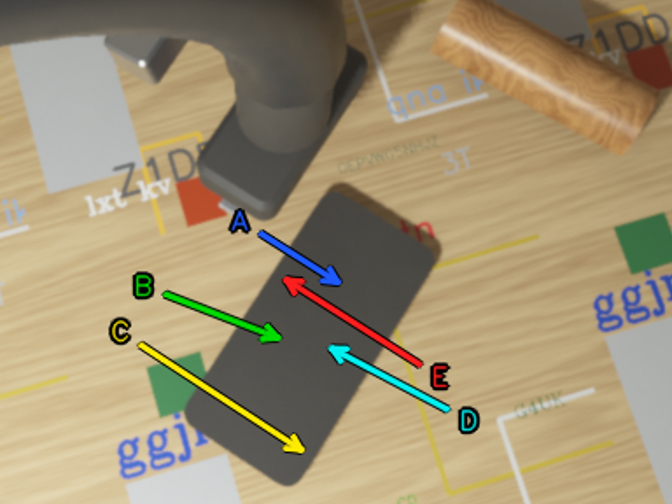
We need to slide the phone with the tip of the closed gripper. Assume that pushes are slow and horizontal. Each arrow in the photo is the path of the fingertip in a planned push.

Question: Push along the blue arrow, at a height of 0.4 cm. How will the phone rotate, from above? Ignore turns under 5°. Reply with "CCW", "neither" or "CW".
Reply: CW
